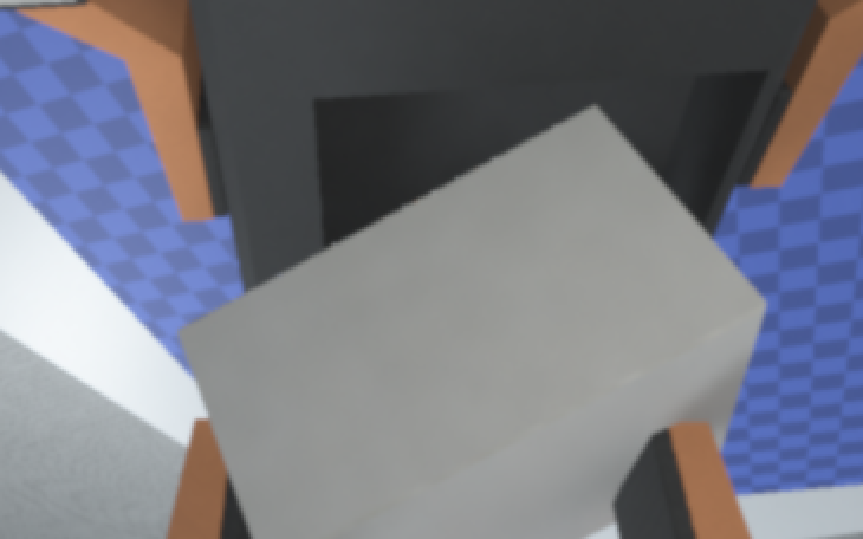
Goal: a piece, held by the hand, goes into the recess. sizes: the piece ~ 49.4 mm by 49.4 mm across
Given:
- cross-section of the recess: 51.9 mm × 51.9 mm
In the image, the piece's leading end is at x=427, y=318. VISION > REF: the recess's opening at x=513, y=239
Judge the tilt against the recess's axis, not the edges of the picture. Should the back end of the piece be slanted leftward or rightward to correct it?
It should be slanted leftward.

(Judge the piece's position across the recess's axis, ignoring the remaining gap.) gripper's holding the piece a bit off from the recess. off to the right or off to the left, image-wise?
to the left

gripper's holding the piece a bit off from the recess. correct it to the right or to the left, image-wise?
to the right

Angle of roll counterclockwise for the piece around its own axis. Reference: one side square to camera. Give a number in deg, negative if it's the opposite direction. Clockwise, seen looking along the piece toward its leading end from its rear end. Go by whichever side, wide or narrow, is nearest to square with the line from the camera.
-3

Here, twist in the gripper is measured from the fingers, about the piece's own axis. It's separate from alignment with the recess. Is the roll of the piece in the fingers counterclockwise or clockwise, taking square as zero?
counterclockwise

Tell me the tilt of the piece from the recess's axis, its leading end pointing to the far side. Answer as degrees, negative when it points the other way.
-9

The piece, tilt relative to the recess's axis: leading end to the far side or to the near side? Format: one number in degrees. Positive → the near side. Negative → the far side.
9

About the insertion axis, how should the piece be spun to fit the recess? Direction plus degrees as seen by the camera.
CW 16°

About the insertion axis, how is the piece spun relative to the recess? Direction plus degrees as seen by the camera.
CCW 16°

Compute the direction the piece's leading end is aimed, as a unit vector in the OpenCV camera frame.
[-0.38, -0.74, 0.55]

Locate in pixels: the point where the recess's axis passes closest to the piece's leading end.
x=530, y=307

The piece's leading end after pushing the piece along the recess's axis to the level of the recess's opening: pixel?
x=416, y=250

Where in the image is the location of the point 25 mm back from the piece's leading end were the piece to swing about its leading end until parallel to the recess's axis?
x=454, y=499
